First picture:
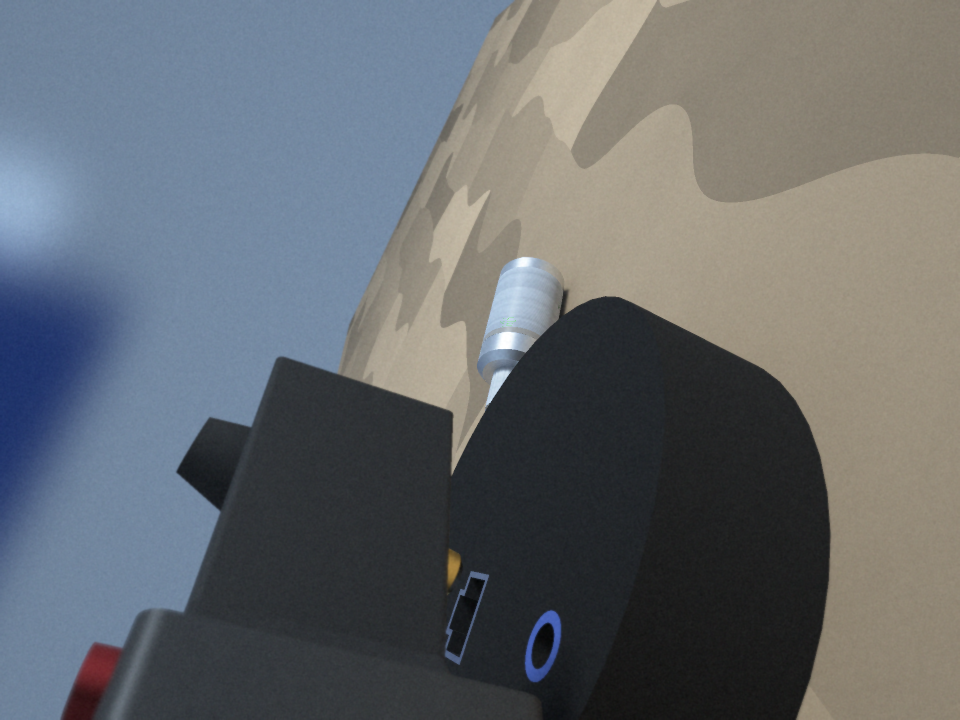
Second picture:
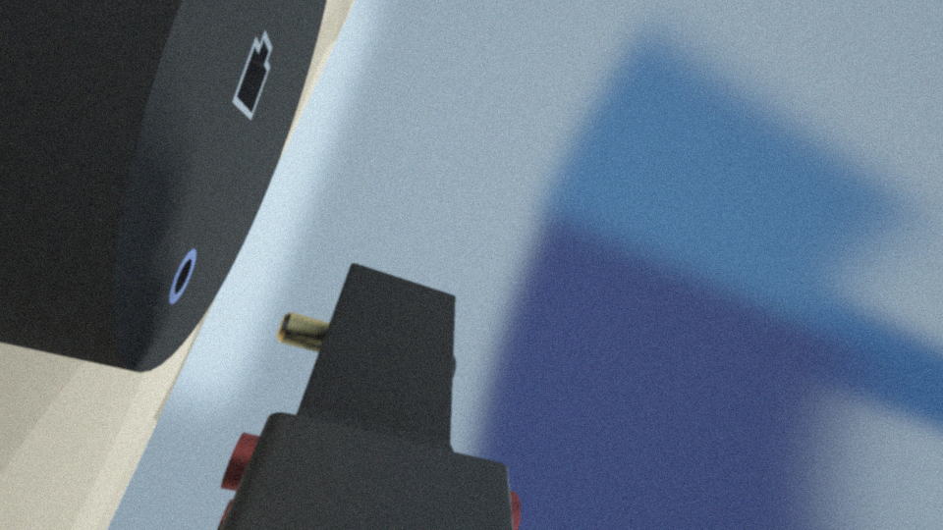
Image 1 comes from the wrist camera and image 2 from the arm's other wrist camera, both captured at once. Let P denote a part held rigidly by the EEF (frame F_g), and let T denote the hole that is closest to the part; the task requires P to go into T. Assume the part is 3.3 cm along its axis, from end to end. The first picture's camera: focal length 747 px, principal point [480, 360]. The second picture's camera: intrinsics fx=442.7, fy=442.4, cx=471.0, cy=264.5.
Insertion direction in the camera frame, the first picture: [0.88, 0.40, 0.23]
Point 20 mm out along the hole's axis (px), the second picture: [315, 314]
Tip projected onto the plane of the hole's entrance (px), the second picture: [180, 298]
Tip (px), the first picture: [453, 578]
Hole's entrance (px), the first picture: [542, 645]
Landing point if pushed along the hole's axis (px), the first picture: [567, 620]
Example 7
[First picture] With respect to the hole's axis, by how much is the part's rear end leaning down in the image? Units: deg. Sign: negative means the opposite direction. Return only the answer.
-6
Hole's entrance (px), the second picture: [182, 276]
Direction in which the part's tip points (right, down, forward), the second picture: [-0.84, -0.33, -0.42]
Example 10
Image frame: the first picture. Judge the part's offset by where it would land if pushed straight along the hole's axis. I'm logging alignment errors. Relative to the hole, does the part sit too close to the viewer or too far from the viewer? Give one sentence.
It sits too close to the viewer.
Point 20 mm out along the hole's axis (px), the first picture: [398, 592]
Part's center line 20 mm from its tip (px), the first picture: [301, 499]
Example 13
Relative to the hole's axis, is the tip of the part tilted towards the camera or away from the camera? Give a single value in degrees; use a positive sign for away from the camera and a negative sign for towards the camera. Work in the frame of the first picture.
1
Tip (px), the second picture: [280, 325]
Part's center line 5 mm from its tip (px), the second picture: [309, 333]
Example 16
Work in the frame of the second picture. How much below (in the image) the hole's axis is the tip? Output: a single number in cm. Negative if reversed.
0.34
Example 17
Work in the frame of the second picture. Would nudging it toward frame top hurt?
No
